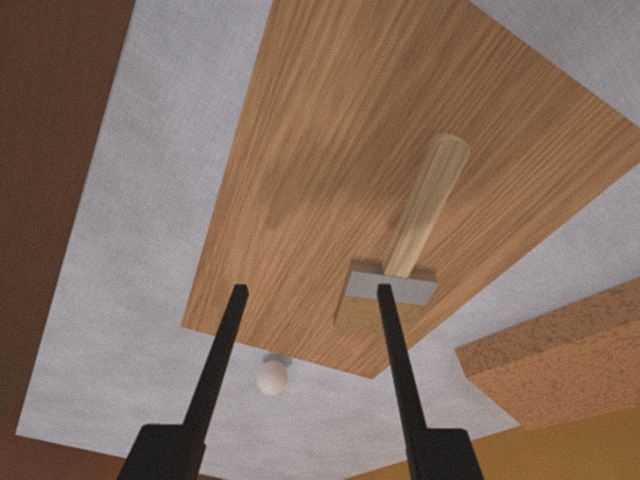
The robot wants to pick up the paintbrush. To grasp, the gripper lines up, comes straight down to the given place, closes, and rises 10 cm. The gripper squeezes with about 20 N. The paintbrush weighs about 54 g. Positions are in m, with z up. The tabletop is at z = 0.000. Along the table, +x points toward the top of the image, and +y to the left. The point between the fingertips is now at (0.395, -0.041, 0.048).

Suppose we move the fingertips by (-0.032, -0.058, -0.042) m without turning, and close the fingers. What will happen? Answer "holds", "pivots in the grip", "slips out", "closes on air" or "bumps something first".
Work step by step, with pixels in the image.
Open fingertips: (343, 278) and (440, 277)
Their height above the table: 0.006 m
Way in: clear.
The fingers overlap it by 0.007 m from their tips.
Width at the pads: 0.067 m
Once gripped, the pads press on it about 5° from head-on.
Weight: about 54 g
Center of mass: (391, 278), 0.002 m horizontally from the middle of where it's gripped
The pads can hold that.
Answer: holds
